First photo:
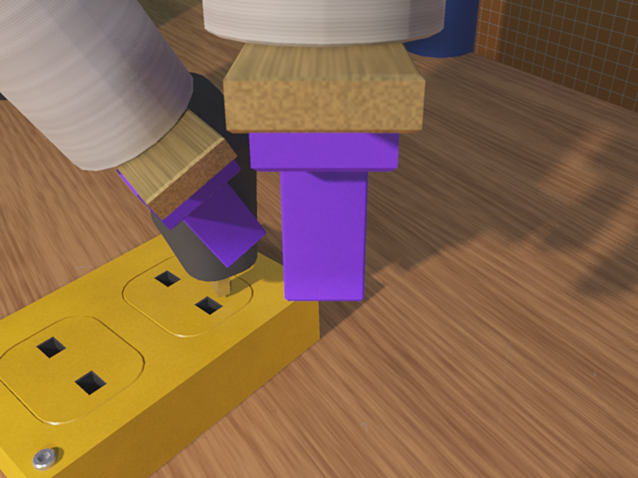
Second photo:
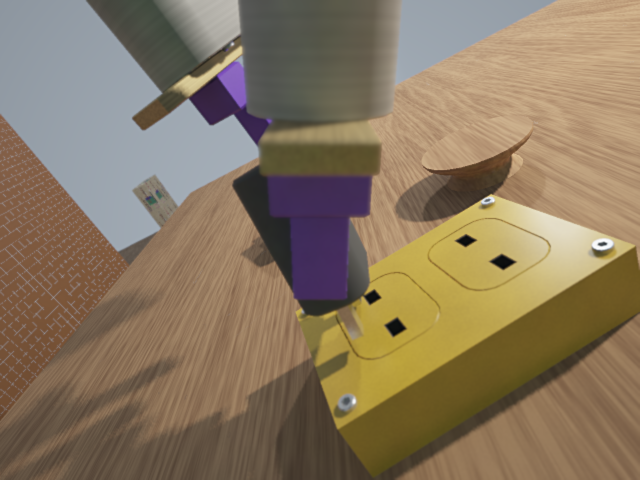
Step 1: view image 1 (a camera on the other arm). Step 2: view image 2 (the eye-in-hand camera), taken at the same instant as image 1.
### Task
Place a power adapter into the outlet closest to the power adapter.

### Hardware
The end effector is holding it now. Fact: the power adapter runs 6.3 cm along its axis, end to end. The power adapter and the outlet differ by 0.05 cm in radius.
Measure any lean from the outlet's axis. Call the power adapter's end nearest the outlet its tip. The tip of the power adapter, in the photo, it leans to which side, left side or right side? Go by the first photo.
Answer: left
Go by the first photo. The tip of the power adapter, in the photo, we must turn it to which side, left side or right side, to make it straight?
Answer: right
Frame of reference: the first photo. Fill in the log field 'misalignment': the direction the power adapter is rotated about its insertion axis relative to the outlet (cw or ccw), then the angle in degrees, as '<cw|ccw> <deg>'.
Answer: cw 15.4
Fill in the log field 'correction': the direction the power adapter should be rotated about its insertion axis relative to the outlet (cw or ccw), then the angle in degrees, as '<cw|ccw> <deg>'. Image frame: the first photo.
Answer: ccw 15.4
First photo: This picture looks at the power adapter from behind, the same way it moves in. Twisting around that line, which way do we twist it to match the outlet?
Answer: Counterclockwise.
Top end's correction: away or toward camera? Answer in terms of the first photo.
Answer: away
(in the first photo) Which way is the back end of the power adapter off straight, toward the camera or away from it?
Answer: Toward the camera, by 8.8°.
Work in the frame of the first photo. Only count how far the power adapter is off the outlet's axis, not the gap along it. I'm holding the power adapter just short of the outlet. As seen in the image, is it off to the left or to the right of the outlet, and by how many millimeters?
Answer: To the right, 7 mm
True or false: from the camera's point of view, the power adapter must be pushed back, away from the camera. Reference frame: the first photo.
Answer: False
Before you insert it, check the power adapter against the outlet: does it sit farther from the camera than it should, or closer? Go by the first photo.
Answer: Farther
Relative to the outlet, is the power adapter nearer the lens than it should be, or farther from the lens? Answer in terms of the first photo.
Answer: Farther
